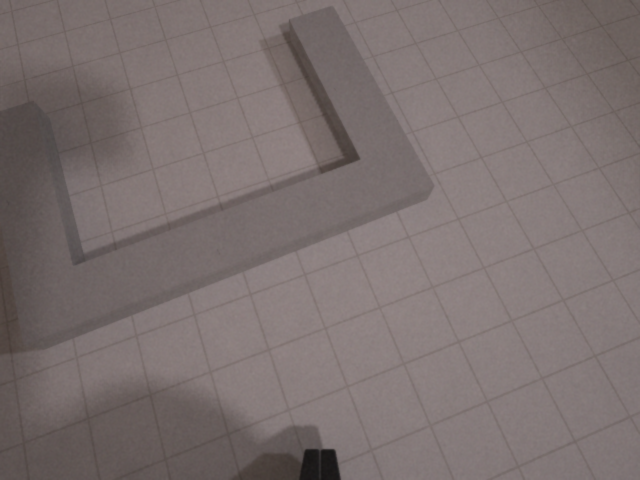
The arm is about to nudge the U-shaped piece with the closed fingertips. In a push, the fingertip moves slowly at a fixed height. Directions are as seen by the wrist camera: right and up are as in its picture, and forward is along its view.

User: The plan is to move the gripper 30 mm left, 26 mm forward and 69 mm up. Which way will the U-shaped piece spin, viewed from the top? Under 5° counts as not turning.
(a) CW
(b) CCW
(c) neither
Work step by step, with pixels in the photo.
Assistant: The push goes from [320, 466] to [226, 214].
In the photo, it goes mostly up.
The center of mass is at [215, 187].
The push's line passes through the center of mass.
Pushing up, through the center of mass, slides it with almost no turn.
Answer: c
